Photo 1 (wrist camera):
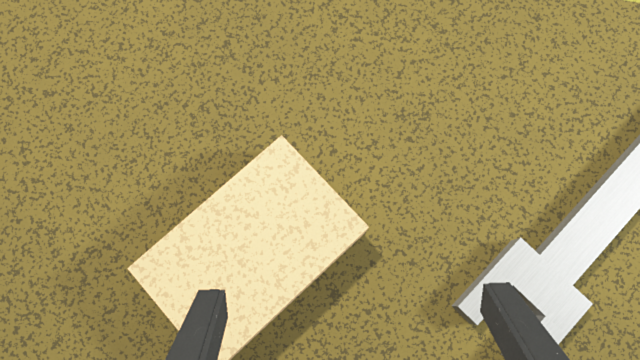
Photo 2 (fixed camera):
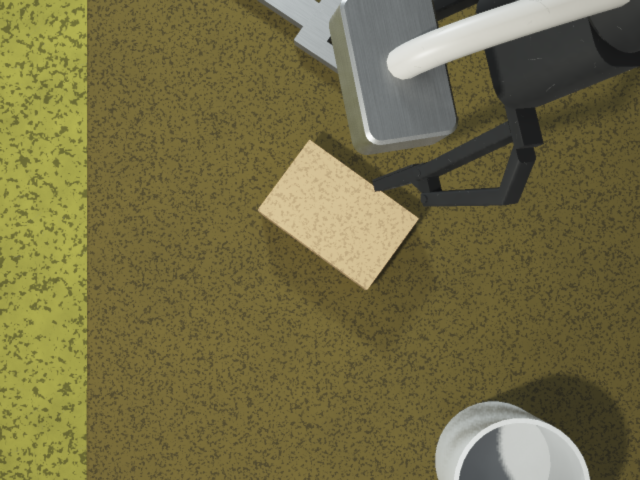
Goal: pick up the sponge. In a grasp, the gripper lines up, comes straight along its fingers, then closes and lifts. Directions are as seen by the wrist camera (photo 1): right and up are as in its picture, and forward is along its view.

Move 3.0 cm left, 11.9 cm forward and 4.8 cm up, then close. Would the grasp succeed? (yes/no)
no

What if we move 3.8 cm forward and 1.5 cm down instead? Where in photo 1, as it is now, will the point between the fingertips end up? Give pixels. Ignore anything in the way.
[345, 315]

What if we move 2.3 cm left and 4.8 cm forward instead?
[283, 268]

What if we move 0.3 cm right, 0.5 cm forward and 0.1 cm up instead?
[362, 291]

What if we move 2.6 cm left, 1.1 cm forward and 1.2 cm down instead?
[263, 331]
